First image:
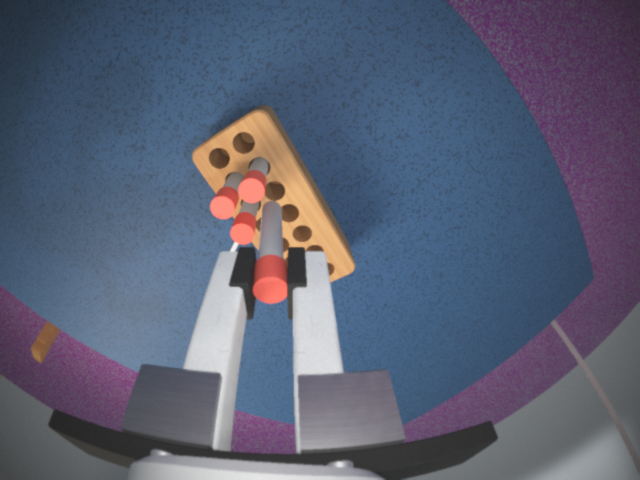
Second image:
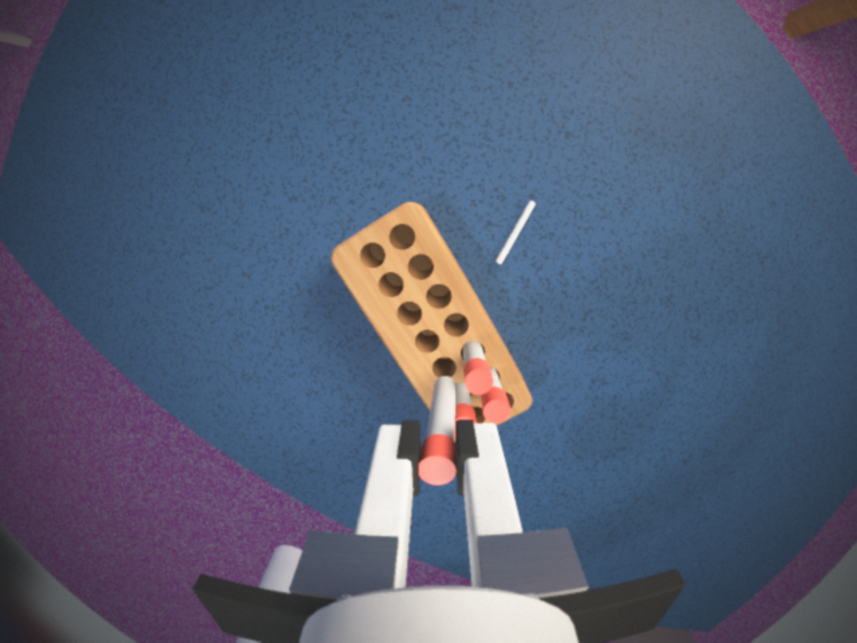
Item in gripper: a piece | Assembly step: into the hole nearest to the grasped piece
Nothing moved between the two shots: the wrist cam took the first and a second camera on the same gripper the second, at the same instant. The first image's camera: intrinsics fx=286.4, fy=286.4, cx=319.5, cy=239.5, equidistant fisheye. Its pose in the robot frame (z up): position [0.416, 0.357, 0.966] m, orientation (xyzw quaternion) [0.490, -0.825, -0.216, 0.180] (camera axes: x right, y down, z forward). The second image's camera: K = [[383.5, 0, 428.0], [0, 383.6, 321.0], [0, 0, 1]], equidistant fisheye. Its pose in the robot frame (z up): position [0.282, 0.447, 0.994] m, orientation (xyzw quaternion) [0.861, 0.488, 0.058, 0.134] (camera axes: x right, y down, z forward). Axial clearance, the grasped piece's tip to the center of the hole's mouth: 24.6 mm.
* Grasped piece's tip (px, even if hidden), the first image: (271, 208)
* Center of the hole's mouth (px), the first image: (274, 191)
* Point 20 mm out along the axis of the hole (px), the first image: (272, 203)
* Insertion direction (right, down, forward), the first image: [-0.09, -0.53, 0.84]
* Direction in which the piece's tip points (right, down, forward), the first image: [-0.13, -0.53, 0.84]
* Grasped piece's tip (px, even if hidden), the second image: (445, 385)
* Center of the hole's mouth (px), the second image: (444, 367)
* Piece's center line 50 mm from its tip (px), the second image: (439, 439)
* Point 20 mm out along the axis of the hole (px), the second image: (444, 383)
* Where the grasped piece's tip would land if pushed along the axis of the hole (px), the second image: (444, 366)
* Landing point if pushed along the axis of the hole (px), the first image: (274, 192)
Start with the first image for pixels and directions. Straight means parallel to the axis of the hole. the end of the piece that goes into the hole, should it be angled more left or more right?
right
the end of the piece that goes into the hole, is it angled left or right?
left
